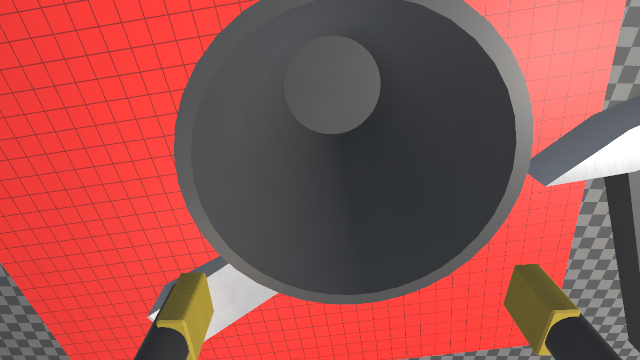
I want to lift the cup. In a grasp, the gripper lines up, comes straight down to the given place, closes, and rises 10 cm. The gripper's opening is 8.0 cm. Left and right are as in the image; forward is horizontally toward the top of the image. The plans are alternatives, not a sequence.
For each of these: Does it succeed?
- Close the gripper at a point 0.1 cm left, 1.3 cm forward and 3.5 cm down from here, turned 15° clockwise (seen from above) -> No.
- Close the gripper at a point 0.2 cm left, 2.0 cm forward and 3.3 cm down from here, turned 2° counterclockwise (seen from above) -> Yes.
